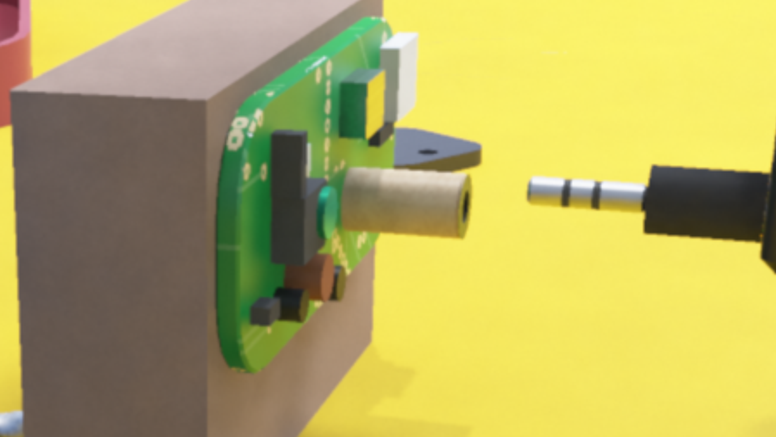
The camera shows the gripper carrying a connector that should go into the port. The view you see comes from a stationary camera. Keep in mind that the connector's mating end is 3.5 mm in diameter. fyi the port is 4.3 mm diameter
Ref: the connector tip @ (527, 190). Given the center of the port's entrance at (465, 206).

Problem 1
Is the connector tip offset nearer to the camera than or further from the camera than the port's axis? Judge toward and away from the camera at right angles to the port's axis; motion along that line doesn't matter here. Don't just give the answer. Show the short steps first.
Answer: Leading end at (527, 190), port at (465, 206)
Gap along the axis ≈ 8.4 mm
Pushed straight in, it lands at (458, 186)
Its miss has a component of 8.6 px nearer to the camera
Scale that way ≈ 1.47 px/mm
Offset = 8.6 / 1.47 = 5.9 mm
Answer: nearer
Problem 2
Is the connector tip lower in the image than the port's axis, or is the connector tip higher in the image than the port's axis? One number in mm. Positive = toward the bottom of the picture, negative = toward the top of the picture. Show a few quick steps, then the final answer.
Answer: Leading end at (527, 190), port at (465, 206)
Gap along the axis ≈ 8.4 mm
Pushed straight in, it lands at (458, 186)
Its miss has a component of 20.3 px toward the top of the picture
Scale that way ≈ 8.03 px/mm
Offset = 20.3 / 8.03 = 2.5 mm
Answer: -2.5
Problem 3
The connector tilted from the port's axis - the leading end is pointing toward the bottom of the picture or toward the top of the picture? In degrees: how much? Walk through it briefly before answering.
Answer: Leading end at (527, 190)
20 mm back along its center line: (700, 203)
If it were straight, that would be at (700, 201)
The difference has a component of 1.4 px toward the bottom of the picture
At about 8.53 px/mm, that's 1.4 / 8.53 = 0.2 mm
Its tail end leans asin(0.2 / 20) = 1° that way, so its leading end points toward the top of the picture
Answer: 1 degree up
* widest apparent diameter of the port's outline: 33 px
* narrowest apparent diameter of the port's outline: 6 px
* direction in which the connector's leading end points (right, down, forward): [-0.93, -0.12, 0.36]
